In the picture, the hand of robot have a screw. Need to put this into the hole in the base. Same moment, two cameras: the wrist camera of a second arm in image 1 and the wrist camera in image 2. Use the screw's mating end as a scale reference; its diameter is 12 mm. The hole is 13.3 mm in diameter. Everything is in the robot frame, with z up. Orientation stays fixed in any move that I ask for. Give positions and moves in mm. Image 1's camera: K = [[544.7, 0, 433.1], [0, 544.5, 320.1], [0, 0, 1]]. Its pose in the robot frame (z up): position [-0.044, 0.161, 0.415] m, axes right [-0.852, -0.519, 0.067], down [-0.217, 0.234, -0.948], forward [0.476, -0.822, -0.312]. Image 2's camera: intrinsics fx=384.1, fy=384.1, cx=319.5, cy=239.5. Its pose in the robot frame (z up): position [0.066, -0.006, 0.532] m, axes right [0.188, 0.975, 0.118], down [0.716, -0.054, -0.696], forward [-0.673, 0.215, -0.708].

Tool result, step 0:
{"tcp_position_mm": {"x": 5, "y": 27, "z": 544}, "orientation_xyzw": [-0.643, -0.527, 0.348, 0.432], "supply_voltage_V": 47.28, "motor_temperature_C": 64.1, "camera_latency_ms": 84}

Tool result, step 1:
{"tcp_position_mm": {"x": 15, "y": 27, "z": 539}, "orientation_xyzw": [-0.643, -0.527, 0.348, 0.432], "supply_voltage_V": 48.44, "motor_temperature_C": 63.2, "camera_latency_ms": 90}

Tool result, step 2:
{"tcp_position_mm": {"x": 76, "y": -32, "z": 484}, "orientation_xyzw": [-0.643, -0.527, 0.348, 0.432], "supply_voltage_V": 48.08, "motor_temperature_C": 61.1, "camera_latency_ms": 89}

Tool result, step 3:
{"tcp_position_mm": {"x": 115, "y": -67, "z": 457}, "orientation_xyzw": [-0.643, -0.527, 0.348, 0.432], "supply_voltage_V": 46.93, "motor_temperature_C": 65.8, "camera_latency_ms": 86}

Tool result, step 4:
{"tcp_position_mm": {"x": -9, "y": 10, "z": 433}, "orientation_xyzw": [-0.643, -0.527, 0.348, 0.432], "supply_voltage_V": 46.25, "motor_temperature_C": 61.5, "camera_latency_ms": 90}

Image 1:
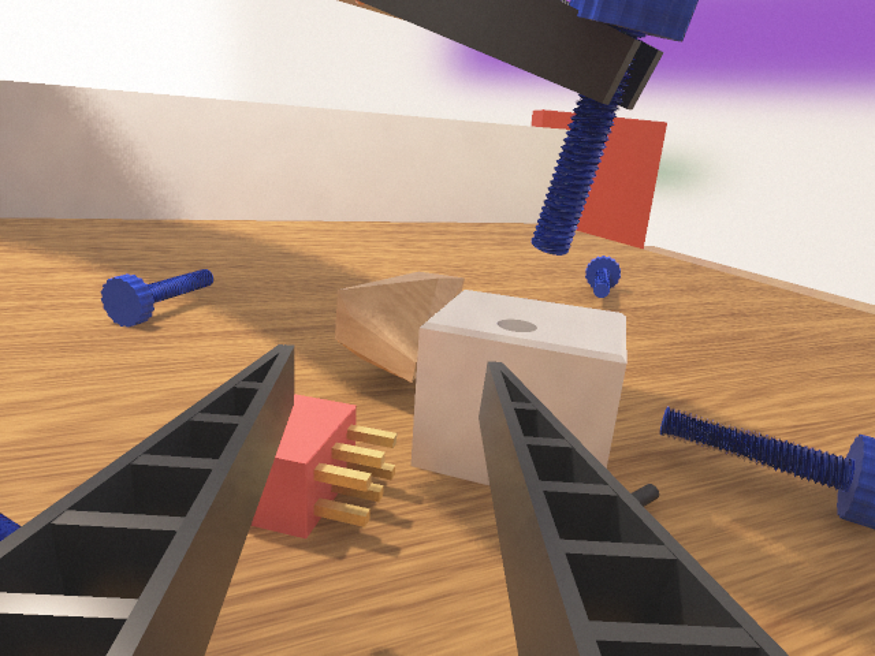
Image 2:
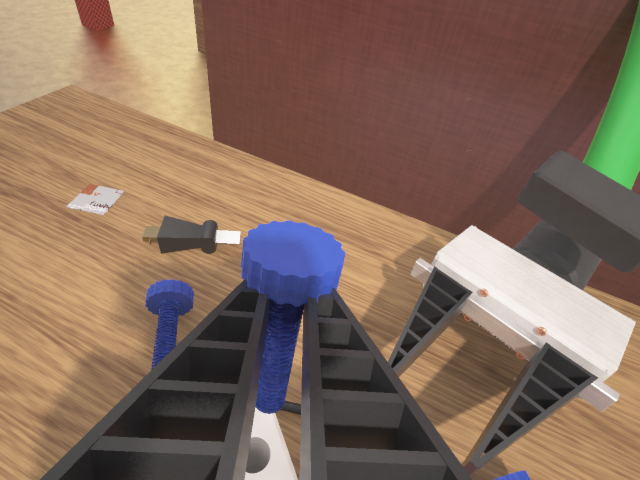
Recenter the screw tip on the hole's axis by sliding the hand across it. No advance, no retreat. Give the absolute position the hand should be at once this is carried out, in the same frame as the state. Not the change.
{"x": 1, "y": 4, "z": 433}
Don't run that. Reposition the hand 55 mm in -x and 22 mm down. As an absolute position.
{"x": -64, "y": 10, "z": 411}
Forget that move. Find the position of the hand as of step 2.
{"x": 76, "y": -32, "z": 484}
